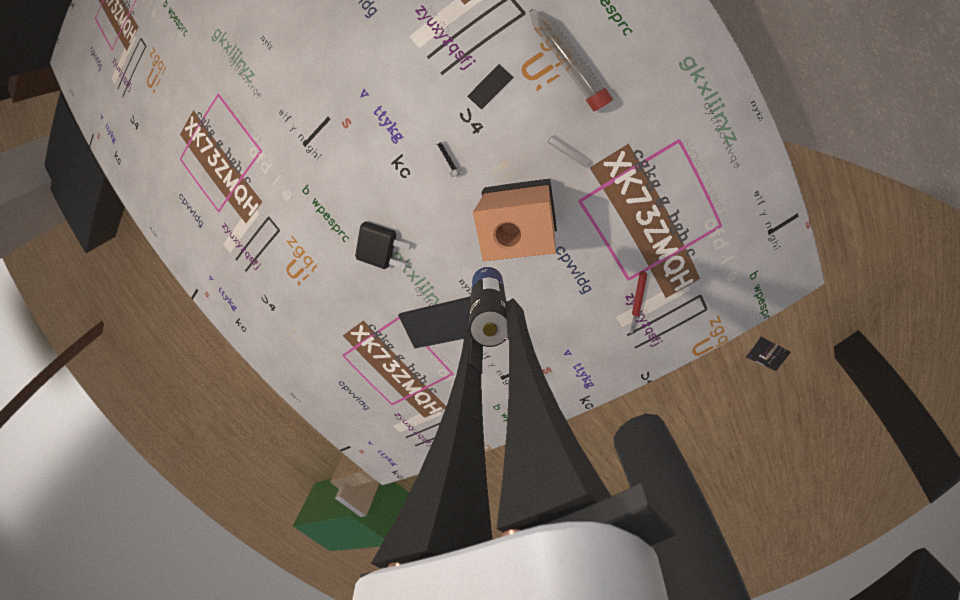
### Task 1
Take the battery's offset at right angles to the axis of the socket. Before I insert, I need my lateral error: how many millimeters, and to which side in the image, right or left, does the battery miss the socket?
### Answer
5 mm, left
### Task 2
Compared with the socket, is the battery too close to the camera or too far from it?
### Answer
Too far
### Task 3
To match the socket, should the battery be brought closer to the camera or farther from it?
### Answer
Closer
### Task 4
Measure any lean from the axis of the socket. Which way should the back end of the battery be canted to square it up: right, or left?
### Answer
It should be canted left.
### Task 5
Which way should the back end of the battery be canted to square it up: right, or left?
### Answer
It should be canted left.
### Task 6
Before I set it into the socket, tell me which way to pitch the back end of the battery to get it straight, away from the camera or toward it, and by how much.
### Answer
Away from the camera by 9.7°
